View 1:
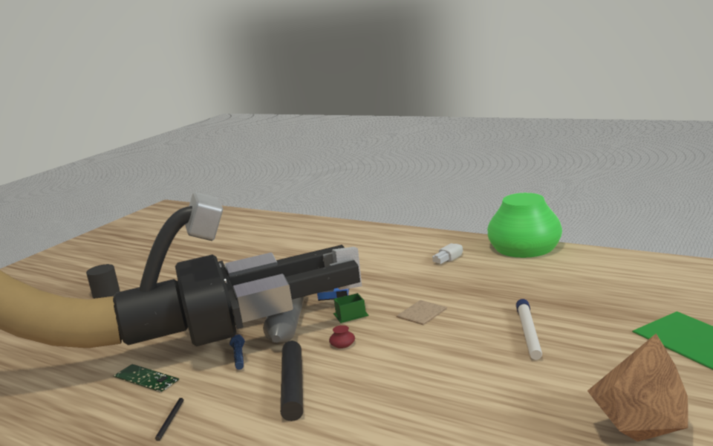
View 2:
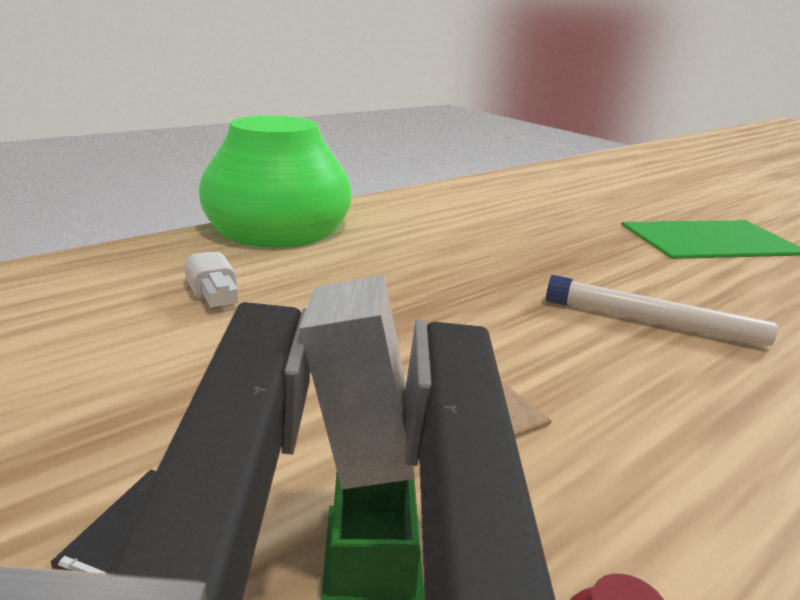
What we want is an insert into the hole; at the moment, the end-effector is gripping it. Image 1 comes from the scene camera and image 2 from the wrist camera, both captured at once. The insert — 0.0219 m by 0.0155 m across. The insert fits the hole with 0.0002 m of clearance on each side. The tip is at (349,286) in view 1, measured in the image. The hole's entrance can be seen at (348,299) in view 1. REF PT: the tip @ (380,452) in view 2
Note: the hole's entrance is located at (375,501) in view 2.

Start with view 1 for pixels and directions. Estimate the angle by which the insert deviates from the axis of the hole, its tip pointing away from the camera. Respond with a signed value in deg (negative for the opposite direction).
-14

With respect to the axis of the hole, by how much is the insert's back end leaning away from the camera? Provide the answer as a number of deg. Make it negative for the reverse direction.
14

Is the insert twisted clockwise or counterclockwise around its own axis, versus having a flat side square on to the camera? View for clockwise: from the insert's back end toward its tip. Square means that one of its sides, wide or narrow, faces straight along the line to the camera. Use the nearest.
counterclockwise

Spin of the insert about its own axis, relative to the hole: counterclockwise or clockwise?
clockwise

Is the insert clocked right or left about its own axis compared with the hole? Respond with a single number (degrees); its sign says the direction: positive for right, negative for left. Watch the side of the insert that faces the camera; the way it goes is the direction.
-2
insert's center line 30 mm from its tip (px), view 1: (345,256)
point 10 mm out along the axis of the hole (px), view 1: (347,290)
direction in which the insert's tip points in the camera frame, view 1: [0.10, 0.99, 0.11]
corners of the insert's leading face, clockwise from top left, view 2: (349,429), (413,419), (415,478), (341,489)
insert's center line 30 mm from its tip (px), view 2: (352,332)
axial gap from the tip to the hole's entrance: 13.2 mm
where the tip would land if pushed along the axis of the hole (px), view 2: (377,496)
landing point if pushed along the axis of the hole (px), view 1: (350,299)
